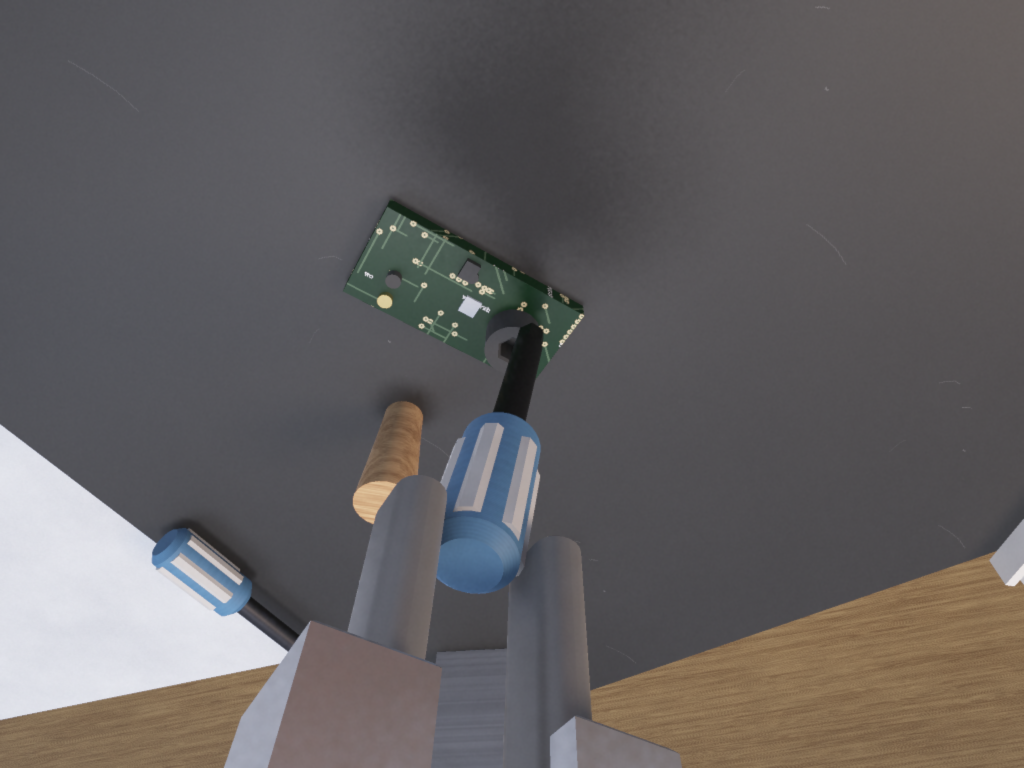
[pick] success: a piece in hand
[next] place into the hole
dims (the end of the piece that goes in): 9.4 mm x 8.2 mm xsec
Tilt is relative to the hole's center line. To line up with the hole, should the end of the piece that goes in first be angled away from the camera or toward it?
toward
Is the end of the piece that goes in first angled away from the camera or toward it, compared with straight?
away
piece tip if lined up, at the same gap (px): [512, 358]
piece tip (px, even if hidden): [531, 334]
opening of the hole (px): [512, 351]
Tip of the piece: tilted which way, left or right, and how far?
7° to the right
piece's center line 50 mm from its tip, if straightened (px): [532, 424]
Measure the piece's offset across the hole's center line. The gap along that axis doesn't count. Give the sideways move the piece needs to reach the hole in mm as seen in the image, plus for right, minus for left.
-6.6 mm
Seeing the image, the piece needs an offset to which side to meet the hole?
The left
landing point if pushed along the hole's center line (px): [531, 327]
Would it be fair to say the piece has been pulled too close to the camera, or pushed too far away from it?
pulled
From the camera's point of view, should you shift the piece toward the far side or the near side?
The far side
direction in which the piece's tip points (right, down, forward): [0.13, -0.46, 0.88]
